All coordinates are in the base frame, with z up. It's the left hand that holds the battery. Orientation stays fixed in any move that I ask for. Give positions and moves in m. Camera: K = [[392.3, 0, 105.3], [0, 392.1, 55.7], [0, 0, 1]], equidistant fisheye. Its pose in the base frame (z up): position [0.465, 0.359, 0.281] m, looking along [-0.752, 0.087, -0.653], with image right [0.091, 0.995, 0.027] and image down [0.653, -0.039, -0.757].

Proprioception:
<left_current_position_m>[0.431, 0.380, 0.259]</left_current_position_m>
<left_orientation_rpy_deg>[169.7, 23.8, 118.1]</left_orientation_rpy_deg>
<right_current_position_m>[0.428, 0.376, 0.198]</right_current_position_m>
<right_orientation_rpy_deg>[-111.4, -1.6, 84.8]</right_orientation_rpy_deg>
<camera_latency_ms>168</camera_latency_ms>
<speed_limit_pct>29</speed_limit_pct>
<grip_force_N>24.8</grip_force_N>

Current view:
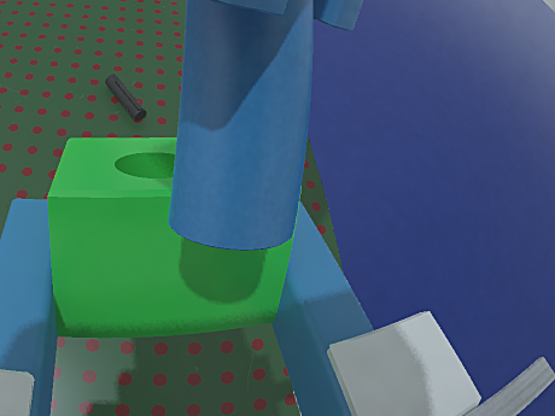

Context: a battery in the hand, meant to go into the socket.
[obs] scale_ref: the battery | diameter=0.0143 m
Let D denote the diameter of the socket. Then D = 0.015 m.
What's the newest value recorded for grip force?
24.8 N
